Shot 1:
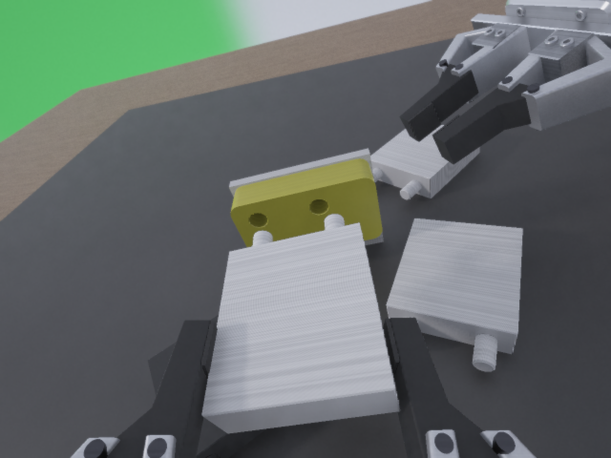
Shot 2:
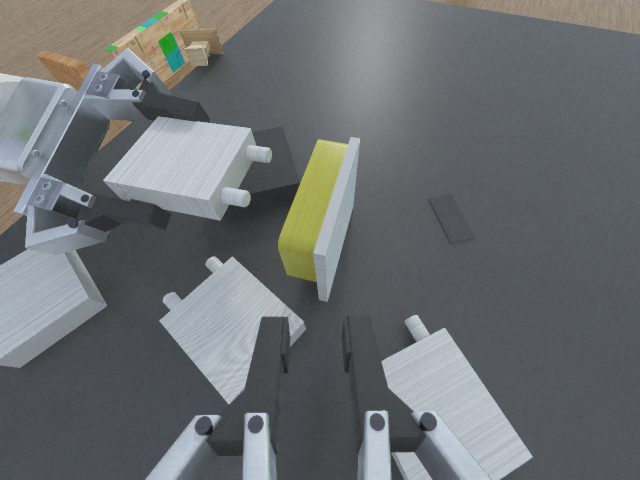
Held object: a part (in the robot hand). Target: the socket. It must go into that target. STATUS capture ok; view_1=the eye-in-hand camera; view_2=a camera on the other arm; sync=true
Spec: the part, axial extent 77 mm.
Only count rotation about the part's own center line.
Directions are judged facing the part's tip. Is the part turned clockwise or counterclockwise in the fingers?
Clockwise
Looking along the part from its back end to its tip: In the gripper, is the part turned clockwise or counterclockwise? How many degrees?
Counterclockwise, 16°
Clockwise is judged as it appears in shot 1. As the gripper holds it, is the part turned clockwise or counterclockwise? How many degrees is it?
Counterclockwise, 16°
